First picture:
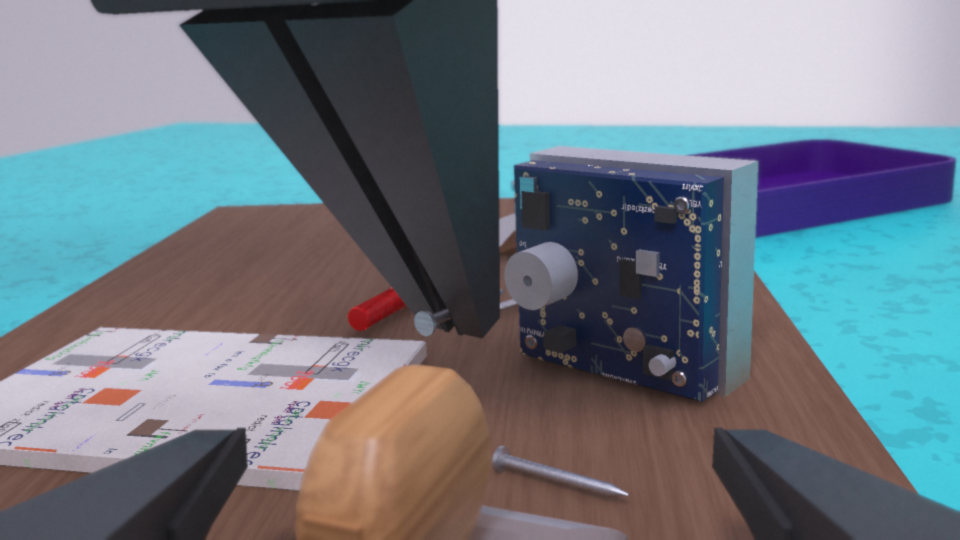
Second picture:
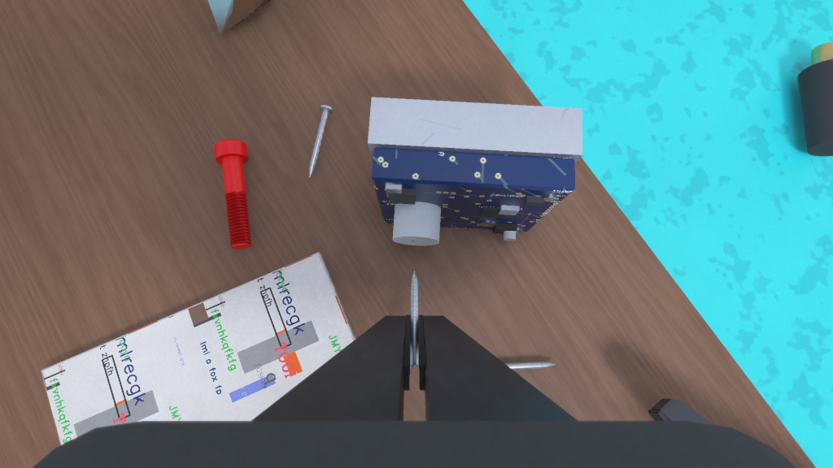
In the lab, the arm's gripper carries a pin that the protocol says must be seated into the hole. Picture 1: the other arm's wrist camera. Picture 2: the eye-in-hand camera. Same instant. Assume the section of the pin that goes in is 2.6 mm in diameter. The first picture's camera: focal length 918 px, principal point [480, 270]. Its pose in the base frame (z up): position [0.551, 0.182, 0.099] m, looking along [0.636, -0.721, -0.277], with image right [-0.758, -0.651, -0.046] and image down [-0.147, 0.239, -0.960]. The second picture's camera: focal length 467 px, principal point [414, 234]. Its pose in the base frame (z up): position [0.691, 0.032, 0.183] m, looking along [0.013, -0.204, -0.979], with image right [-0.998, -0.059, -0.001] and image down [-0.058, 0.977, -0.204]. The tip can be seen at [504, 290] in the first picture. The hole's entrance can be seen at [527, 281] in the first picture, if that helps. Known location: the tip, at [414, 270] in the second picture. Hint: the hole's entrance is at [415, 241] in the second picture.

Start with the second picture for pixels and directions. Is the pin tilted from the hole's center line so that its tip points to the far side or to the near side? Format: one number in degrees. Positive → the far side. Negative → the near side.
1

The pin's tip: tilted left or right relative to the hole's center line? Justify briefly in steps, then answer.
Tip at [414, 270]
30 mm back along its center line: [414, 364]
If it were straight, that would be at [408, 364]
The difference has a component of 5.6 px right
At about 3.17 px/mm, that's 5.6 / 3.17 = 1.8 mm
Its rear end leans asin(1.8 / 30) = 3° that way, so its tip points left
Answer: left

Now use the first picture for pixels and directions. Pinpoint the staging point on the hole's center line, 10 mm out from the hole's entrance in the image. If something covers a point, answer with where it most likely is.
[503, 290]

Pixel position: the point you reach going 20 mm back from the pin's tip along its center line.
[454, 311]

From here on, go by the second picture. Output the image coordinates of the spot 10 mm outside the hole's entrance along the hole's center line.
[414, 270]

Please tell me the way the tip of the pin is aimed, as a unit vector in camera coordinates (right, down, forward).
[0.00, -0.97, 0.23]

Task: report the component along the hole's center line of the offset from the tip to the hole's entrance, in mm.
9.9

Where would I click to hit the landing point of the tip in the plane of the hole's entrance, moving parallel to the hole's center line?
[416, 241]

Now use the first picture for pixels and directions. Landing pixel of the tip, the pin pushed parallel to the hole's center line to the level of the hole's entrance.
[528, 280]
